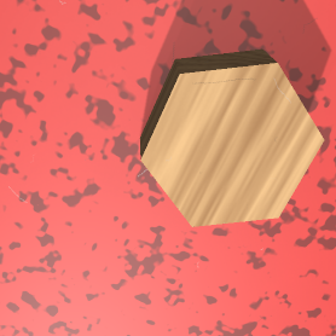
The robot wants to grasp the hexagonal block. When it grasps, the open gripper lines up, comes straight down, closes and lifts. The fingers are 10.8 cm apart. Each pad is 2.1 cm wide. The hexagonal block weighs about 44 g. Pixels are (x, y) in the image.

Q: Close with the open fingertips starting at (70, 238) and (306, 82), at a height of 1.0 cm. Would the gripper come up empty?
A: No.
